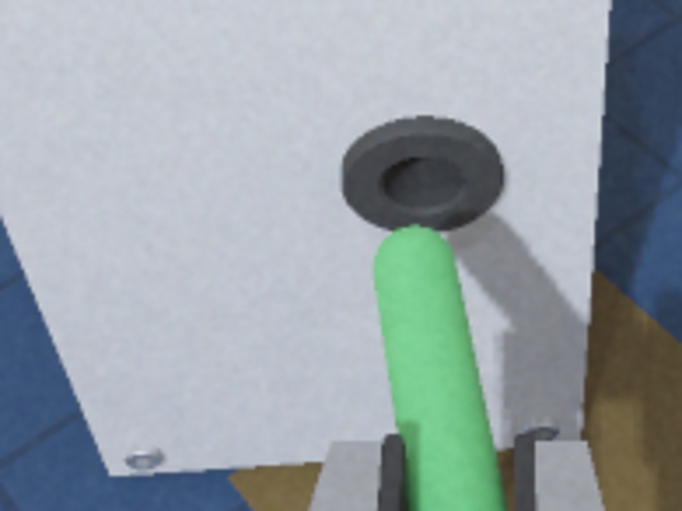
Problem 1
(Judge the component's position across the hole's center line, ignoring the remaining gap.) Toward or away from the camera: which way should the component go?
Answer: Away from the camera
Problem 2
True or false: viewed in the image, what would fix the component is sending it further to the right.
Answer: True
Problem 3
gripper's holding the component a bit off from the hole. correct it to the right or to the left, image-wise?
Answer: to the right
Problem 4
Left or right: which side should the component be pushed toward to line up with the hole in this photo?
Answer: right
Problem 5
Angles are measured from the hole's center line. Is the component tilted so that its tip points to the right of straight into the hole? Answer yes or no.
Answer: no
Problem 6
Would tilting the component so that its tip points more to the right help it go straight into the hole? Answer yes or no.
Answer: yes
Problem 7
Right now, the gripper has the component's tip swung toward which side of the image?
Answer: Left
